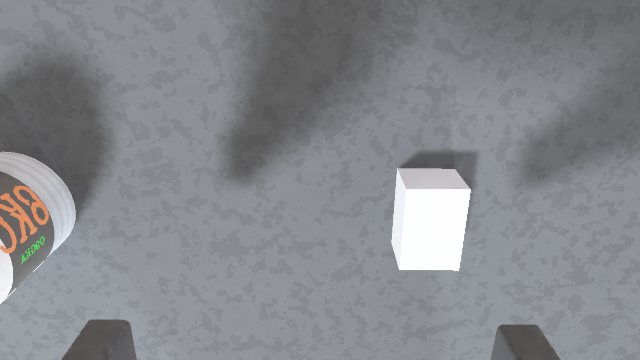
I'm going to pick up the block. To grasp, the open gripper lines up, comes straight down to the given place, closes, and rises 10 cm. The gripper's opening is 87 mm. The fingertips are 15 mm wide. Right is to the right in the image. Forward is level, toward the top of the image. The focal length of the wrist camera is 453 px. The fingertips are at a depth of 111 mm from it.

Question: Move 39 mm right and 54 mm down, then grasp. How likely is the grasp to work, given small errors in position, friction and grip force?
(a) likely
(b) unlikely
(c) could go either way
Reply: a

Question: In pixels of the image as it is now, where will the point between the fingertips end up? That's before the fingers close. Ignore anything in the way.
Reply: (425, 237)

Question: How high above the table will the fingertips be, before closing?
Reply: 13 mm
